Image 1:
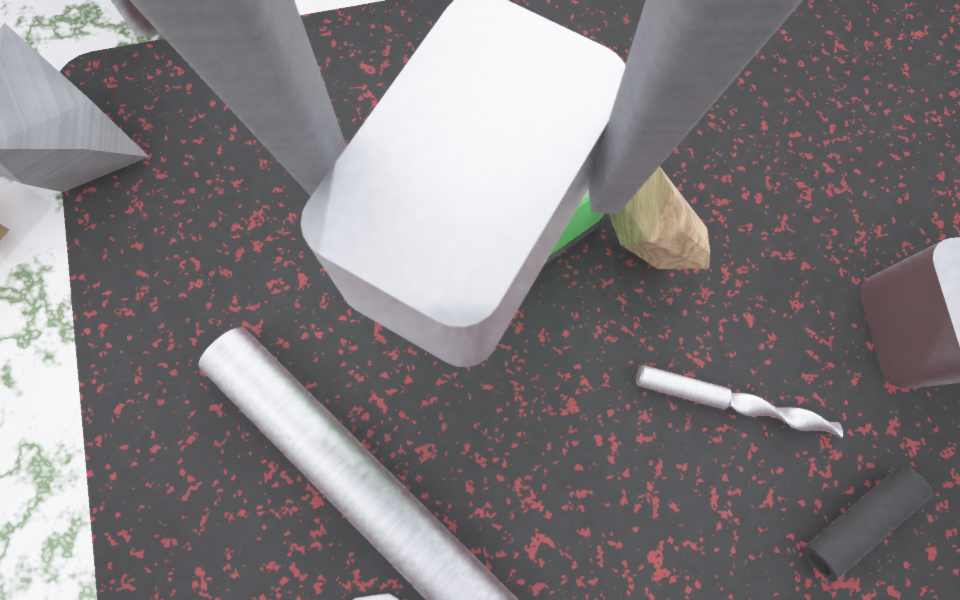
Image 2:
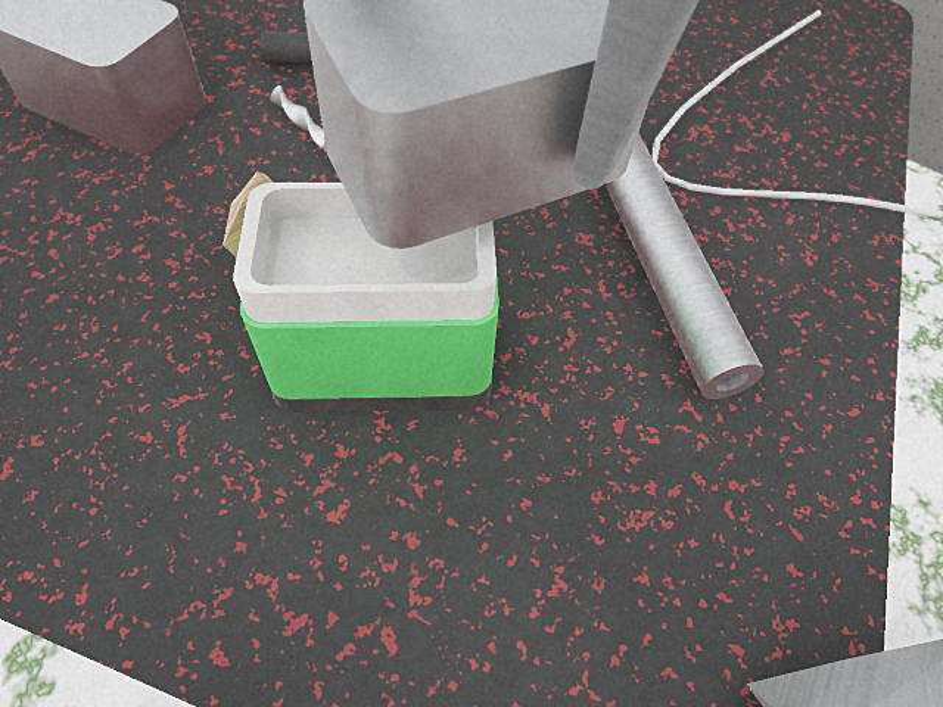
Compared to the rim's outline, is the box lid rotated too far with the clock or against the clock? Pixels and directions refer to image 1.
against
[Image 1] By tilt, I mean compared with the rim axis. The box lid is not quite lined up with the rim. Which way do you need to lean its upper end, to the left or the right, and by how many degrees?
To the right, 3°
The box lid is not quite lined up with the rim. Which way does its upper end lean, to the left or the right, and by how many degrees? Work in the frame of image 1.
To the left, 3°
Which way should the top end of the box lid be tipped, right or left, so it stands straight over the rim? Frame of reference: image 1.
It should be tipped right.
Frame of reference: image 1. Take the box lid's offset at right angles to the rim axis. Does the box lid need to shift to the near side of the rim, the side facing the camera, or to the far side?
far
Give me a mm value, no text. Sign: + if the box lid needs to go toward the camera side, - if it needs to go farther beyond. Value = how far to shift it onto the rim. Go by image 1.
-26
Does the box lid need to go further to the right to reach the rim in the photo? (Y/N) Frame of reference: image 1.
Y
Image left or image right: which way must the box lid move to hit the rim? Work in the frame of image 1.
Image right
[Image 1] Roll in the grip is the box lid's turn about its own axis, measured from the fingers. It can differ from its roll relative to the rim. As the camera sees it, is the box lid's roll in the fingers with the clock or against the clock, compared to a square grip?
with the clock
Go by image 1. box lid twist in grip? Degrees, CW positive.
+31°
